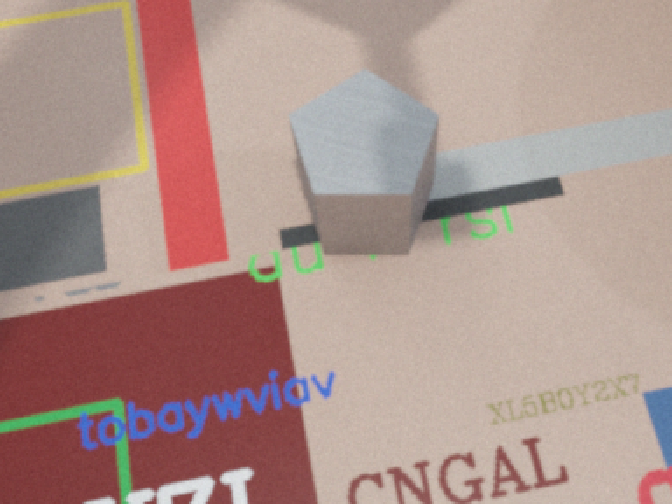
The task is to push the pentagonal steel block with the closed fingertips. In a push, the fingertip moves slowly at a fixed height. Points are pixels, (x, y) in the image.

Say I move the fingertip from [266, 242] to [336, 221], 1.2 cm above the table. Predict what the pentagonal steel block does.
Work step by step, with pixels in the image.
In the image, it goes mostly right.
The center of mass is at [365, 171]. Projected to the push's height, it's at [366, 187].
The push's line passes below the center of mass.
Pushing right, below the center of mass, turns it counterclockwise.
Answer: It slides, and turns counterclockwise by about 25° (seen from above).
